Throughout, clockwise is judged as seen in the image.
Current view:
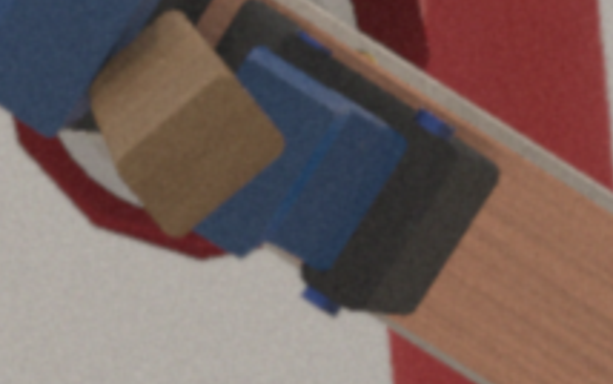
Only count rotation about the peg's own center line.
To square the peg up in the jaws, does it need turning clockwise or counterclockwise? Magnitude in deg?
17.7° counterclockwise
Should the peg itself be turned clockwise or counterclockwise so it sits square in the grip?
Counterclockwise
